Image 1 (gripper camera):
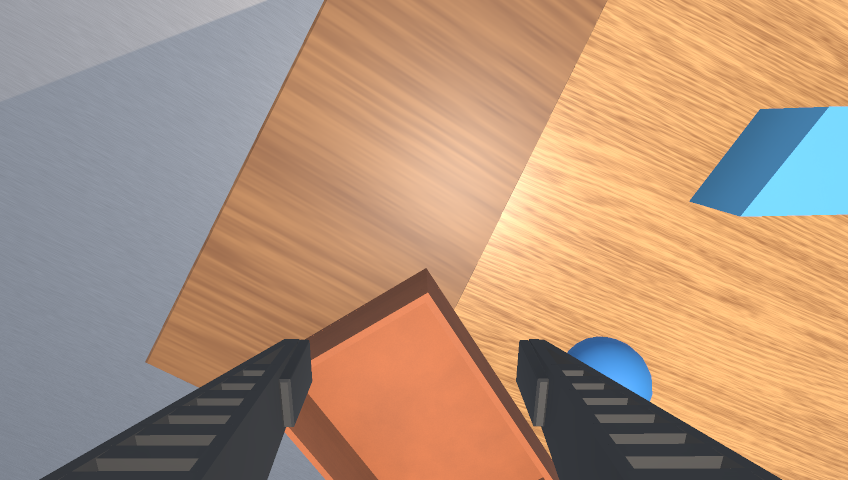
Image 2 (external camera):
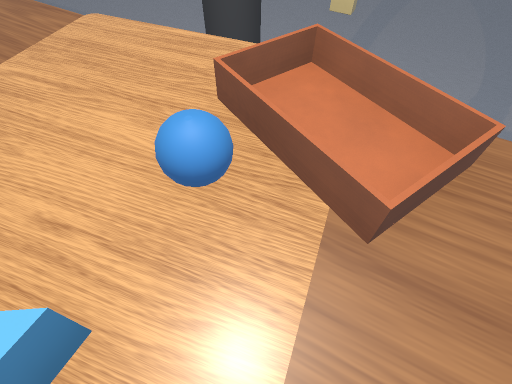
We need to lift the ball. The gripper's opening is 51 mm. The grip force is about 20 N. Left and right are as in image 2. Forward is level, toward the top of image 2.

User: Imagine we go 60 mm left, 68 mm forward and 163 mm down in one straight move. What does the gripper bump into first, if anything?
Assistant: The tray
